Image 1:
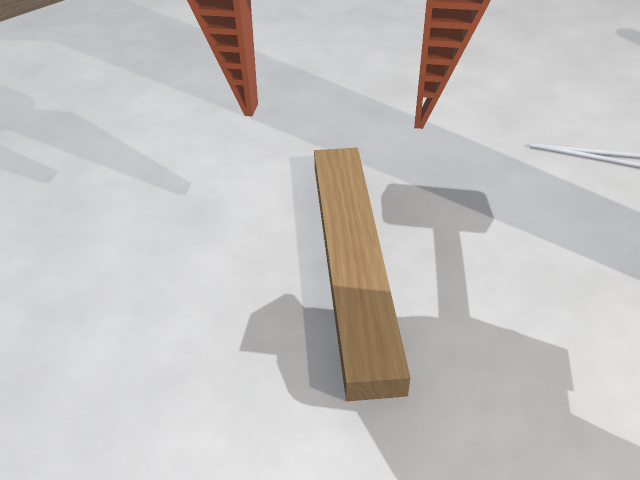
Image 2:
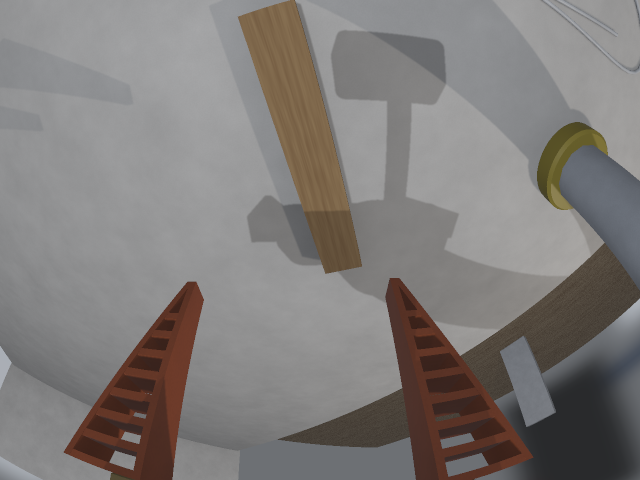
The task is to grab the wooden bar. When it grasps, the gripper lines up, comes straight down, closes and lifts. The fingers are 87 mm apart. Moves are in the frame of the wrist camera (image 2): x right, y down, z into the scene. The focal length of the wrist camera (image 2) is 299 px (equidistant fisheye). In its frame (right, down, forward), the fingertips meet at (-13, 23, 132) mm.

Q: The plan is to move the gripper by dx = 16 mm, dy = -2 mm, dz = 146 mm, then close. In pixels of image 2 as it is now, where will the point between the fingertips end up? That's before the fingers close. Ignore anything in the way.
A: (323, 262)

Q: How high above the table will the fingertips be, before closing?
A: 8 mm

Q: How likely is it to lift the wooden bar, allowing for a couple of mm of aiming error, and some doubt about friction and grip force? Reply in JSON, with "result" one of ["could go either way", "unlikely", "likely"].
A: {"result": "likely"}
